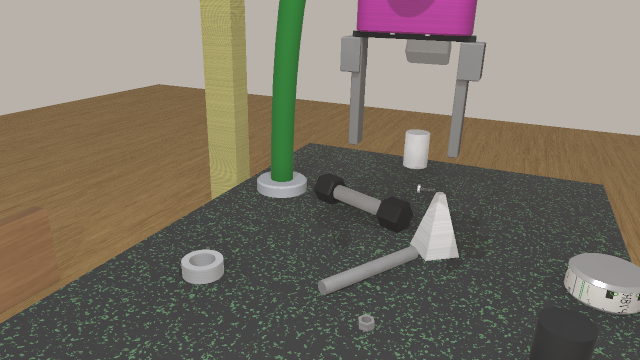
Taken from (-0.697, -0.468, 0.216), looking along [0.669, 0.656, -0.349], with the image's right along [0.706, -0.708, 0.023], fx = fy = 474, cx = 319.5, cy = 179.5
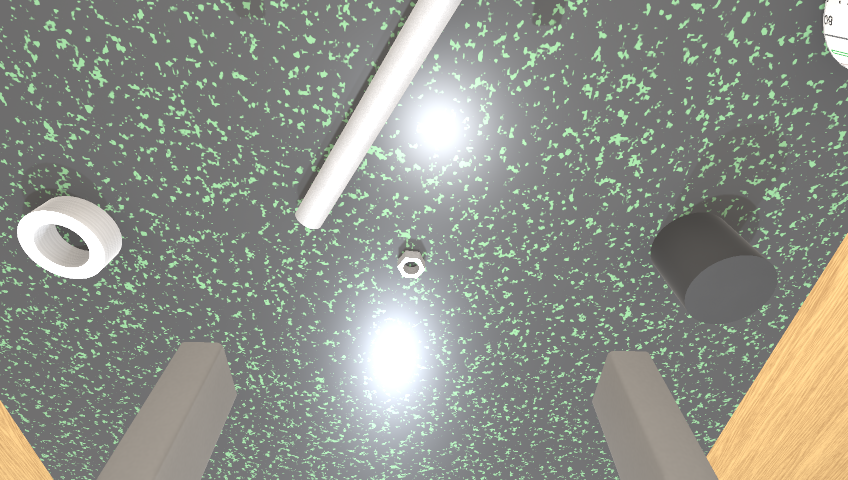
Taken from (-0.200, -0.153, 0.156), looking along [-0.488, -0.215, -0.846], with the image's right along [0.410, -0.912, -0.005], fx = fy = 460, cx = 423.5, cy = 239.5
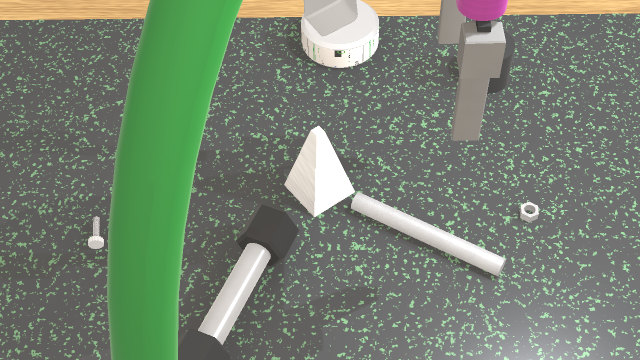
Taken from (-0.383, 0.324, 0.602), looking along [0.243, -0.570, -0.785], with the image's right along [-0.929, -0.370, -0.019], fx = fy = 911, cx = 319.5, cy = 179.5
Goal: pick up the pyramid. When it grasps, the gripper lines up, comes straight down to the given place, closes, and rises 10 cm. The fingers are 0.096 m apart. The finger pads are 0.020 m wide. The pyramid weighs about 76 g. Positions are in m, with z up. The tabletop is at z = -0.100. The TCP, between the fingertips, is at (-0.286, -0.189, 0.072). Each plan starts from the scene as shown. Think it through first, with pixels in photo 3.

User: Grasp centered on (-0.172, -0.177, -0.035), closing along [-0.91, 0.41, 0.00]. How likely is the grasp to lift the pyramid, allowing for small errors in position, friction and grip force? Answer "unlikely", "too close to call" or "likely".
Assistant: Open fingertips: (286, 117) and (358, 173)
Their height above the table: 0.065 m
Way in: clear.
The fingers overlap it by 0.020 m from their tips.
Width at the pads: 0.018 m
Once gripped, the pads press on it about 15° from head-on.
Weight: about 76 g
Center of mass: (318, 172), 0.001 m horizontally from the middle of where it's gripped
The pads can hold that.
Answer: likely

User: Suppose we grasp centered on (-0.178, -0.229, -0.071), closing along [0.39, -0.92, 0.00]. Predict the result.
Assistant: Open fingertips: (345, 96) and (349, 170)
Their height above the table: 0.029 m
Way in: a finger hits the pyramid at (339, 160).
Answer: A finger hits the pyramid on the way in.

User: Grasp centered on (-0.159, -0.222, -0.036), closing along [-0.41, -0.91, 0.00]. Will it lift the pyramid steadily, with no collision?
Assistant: Open fingertips: (289, 135) and (361, 82)
Their height above the table: 0.064 m
Way in: clear.
Between the pads: nothing. They close 0.007 m to the side of it.
Answer: No.

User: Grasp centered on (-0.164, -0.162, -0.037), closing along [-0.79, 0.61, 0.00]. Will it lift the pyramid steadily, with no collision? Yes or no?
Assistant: Open fingertips: (282, 121) and (334, 190)
Their height above the table: 0.063 m
Way in: clear.
The fingers overlap it by 0.022 m from their tips.
Width at the pads: 0.019 m
Once gripped, the pads press on it about 15° from head-on.
Weight: about 76 g
Center of mass: (318, 172), 0.007 m horizontally from the middle of where it's gripped
The pads can hold that.
Answer: Yes

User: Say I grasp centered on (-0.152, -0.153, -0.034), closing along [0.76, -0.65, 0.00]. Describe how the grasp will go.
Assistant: Open fingertips: (269, 122) and (316, 193)
Their height above the table: 0.066 m
Way in: clear.
Between the pads: nothing. They close 0.008 m to the side of it.
Answer: The fingers miss it, and close on air.
